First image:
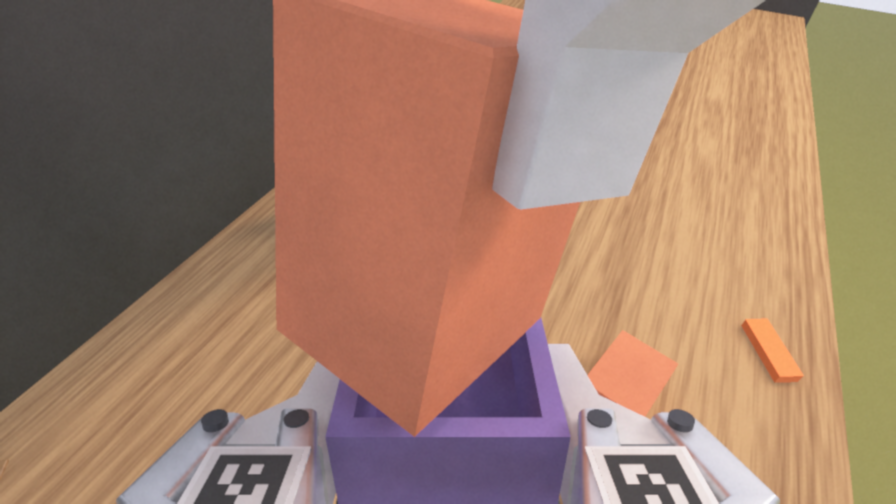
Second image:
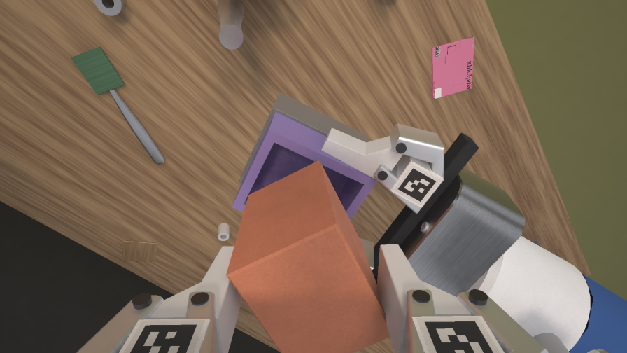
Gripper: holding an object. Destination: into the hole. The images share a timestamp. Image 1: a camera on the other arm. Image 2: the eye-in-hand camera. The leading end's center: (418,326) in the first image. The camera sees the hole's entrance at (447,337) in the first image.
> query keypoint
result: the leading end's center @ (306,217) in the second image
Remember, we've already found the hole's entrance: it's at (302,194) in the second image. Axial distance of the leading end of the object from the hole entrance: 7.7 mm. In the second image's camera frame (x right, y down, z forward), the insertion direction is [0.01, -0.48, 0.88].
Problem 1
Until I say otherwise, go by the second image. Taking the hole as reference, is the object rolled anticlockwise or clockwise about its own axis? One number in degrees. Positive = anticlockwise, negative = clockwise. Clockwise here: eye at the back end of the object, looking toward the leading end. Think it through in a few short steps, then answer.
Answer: Across its leading end, its midline runs from (274,232) to (339,202)
Matched to the hole, that would run from (290,246) to (322,187)
So it's rolled about 37° clockwise
So: -37
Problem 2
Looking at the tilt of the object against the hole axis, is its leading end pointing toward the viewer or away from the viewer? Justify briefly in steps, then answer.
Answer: Leading end at (306,217)
50 mm back along its center line: (313,283)
If it were straight, that would be at (301,301)
The difference has a component of 16.5 px toward the viewer
At about 2.12 px/mm, that's 16.5 / 2.12 = 7.8 mm
Its back end leans asin(7.8 / 50) = 9° that way, so its leading end points away from the viewer
So: Away
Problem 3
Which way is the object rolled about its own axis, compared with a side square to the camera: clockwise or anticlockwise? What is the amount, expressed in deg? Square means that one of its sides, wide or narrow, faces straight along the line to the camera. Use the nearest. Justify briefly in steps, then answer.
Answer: Across its leading end, its midline runs from (274,232) to (339,202)
Square to the camera, that would run from (270,221) to (342,213)
So it's rolled about 21° anticlockwise
So: Anticlockwise, 21 degrees
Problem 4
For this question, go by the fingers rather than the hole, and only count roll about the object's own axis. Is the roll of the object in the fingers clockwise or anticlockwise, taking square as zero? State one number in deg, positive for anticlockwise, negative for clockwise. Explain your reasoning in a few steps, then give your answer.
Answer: Across its leading end, its midline runs from (274,232) to (339,202)
Square in the fingers, that would run from (269,218) to (342,216)
So it's rolled about 26° anticlockwise
So: 26
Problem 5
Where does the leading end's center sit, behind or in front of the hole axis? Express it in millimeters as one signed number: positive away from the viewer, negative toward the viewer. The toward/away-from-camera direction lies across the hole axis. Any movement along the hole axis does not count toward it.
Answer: 7.9
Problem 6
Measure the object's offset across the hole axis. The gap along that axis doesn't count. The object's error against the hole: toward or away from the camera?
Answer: Away
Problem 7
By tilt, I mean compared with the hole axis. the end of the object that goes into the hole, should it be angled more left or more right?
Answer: right
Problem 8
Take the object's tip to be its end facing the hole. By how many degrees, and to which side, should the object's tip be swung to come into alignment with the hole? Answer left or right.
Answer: 4 degrees, right
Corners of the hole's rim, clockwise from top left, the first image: (380,279), (515,279), (542,417), (353,417)
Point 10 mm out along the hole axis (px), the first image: (447,302)
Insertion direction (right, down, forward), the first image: [0.00, 0.85, 0.53]
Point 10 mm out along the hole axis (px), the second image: (301,205)
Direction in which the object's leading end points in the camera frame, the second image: [-0.06, -0.34, 0.94]
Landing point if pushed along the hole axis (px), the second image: (306,208)
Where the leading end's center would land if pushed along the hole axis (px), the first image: (419,353)
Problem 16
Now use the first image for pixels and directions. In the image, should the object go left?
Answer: No
